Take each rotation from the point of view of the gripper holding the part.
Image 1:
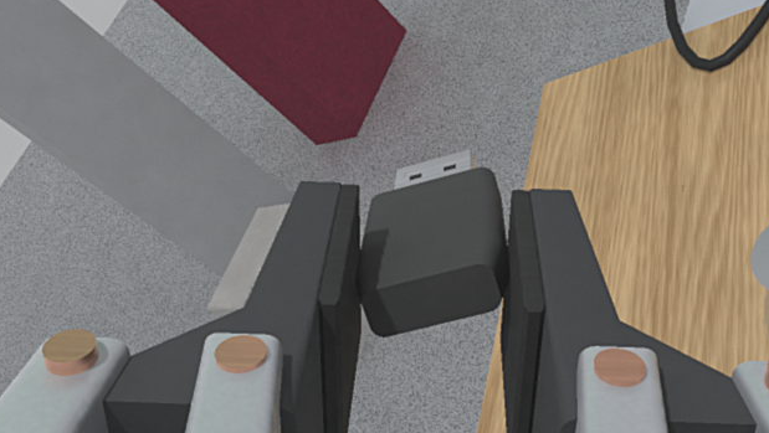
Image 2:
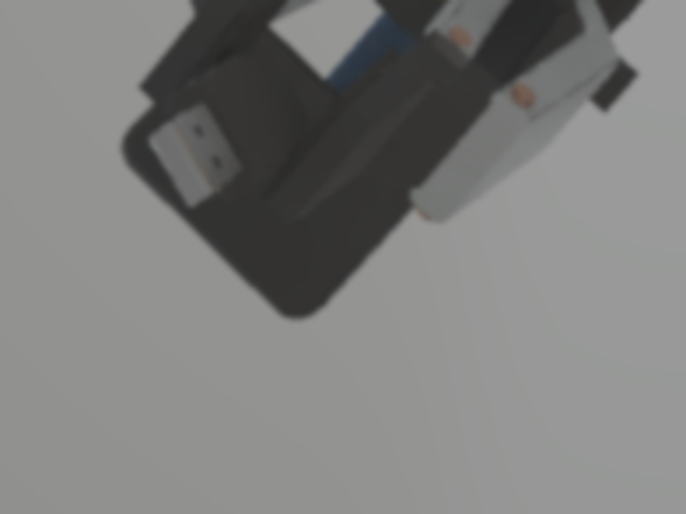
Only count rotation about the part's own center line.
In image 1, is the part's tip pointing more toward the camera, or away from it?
Away
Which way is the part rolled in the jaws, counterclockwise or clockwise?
Counterclockwise
